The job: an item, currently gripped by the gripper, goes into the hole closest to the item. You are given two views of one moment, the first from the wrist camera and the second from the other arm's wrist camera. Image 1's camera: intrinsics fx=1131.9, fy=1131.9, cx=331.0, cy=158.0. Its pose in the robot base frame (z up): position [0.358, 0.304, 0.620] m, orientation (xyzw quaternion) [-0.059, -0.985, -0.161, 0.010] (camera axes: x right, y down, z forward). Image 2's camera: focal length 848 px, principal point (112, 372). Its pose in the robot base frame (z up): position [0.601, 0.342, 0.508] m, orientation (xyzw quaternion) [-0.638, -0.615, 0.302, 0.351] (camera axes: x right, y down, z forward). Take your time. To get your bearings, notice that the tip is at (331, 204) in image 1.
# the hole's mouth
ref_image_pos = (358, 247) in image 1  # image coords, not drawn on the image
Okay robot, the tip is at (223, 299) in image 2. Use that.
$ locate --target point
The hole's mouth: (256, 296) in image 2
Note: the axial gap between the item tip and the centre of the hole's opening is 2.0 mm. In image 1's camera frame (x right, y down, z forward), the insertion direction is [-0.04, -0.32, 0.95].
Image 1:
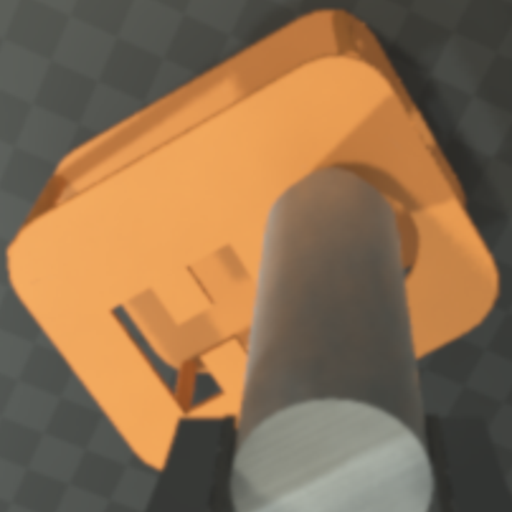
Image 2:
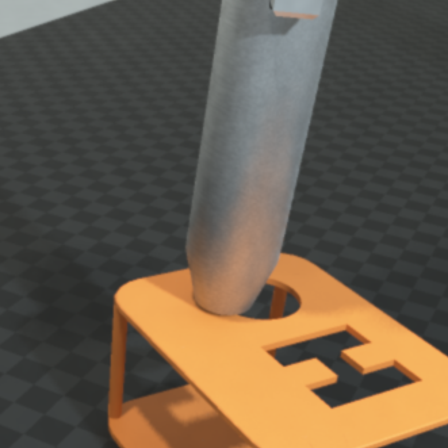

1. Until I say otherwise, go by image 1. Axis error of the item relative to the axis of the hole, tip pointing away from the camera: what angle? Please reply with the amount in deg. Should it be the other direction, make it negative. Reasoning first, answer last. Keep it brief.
Tip at (331, 204)
50 mm back along its center line: (331, 303)
If it were straight, that would be at (341, 295)
The difference has a component of 6.8 px away from the camera
At about 4.64 px/mm, that's 6.8 / 4.64 = 1.5 mm
Its tail end leans asin(1.5 / 50) = 2° that way, so its tip points toward the camera
So: -2

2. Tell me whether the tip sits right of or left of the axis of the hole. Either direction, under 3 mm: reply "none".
Left

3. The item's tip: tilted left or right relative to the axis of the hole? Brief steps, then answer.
Tip at (331, 204)
50 mm back along its center line: (331, 303)
If it were straight, that would be at (341, 295)
The difference has a component of 11.1 px left
At about 5.1 px/mm, that's 11.1 / 5.1 = 2.2 mm
Its tail end leans asin(2.2 / 50) = 3° that way, so its tip points right
So: Right

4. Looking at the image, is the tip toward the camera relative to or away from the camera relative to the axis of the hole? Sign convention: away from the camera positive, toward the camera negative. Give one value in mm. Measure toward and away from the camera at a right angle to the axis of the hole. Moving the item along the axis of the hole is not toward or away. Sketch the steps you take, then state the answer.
Image 1: tip at (331, 204), hole at (358, 247)
Image 2: tip at (223, 299), hole at (256, 296)
Let g be the gap along the axis, d the offset away from image 1's camera, and s the offset to the right in image 1
s ≈ -5.1 mm
In image 1 it looks -11.1 mm out along the axis: 0.39 g + 0.92 d + 0.02 s = -11.1
In image 2 it looks -2.4 mm out along the axis: 0.88 g + 0.14 d + 0.46 s = -2.4
Solving: g = 2.0 mm, d = -12.8 mm
So: -12.8
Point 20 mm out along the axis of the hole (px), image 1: (364, 282)
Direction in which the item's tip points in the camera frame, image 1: [0.00, -0.35, 0.94]
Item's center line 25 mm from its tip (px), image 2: (235, 231)
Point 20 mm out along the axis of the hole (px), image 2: (265, 243)
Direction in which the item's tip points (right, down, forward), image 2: [-0.08, 0.79, 0.60]
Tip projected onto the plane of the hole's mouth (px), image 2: (222, 304)
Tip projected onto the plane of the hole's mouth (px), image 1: (331, 201)

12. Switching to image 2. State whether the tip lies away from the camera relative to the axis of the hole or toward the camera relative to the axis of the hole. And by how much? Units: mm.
8.3 mm toward

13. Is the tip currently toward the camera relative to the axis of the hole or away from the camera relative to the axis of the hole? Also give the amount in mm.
8.3 mm toward
